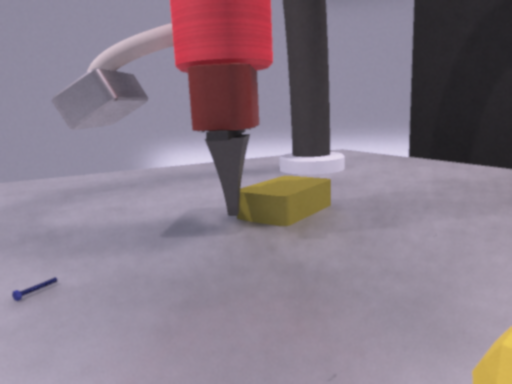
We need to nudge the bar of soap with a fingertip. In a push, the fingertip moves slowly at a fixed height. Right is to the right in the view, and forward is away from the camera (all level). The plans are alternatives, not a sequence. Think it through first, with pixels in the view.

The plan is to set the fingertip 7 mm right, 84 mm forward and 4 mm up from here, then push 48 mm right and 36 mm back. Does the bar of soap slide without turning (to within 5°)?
Center of mass: (285, 197)
Path: (245, 187) to (300, 192)
Looking along the push, its line passes 14 mm left of the center of mass.
Pushing on the left turns it clockwise.
Answer: No.

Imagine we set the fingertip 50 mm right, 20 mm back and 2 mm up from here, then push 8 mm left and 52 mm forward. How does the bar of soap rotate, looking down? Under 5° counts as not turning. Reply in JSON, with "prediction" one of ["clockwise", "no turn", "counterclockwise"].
Center of mass: (285, 197)
Path: (303, 215) to (286, 199)
Looking along the push, its line passes 1 mm left of the center of mass.
The fingertip meets that side 45° from head-on, so it slides along it, and the force ends up left of the center of mass.
That turns it clockwise.
Answer: {"prediction": "clockwise"}

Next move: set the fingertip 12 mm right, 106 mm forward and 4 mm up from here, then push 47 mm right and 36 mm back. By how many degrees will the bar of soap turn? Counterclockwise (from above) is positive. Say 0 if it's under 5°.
Center of mass: (285, 197)
Path: (250, 183) to (301, 187)
Looking along the push, its line passes 34 mm left of the center of mass.
Pushing on the left turns it clockwise.
Answer: -26

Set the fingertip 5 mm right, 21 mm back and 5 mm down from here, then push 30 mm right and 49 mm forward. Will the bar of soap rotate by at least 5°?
Center of mass: (285, 197)
Path: (239, 228) to (278, 209)
The line of the push goes through the center of mass.
That leaves almost no lever to turn it.
Answer: No

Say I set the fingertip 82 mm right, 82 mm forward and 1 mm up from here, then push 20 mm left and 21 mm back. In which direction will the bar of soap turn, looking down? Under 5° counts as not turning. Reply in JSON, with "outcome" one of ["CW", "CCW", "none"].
Center of mass: (285, 197)
Path: (325, 187) to (306, 192)
The line of the push goes through the center of mass.
That leaves almost no lever to turn it.
Answer: {"outcome": "none"}
